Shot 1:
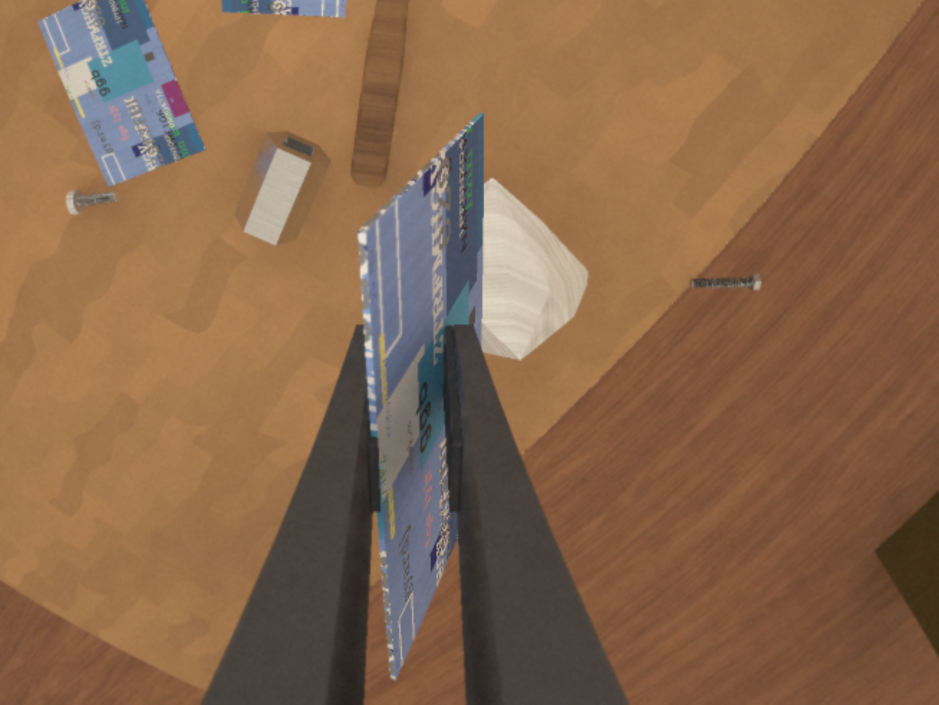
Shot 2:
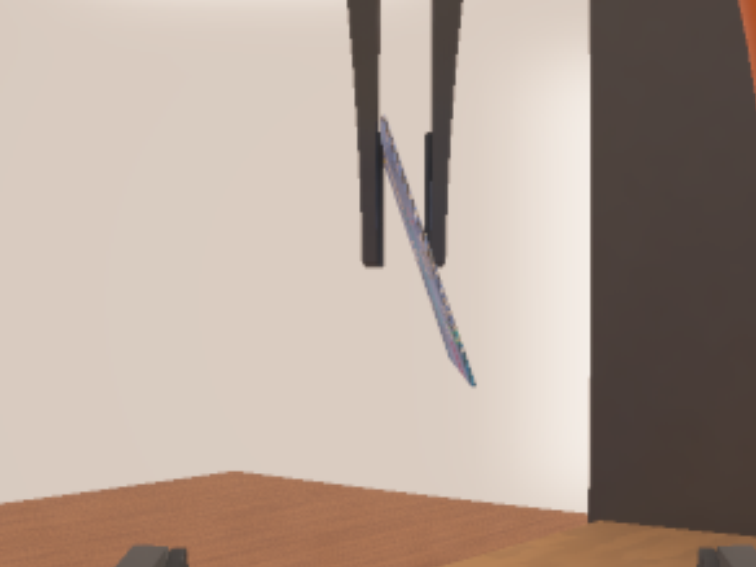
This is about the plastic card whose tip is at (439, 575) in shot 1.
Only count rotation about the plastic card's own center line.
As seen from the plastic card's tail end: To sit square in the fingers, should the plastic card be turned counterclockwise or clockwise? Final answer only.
counterclockwise
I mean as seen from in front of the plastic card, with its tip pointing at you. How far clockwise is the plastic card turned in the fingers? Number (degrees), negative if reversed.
-18.8
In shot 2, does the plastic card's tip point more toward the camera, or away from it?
toward
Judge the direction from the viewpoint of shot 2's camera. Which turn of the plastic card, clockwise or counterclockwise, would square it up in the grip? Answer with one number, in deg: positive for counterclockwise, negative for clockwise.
-18.8
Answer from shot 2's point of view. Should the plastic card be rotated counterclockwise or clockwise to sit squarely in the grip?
clockwise
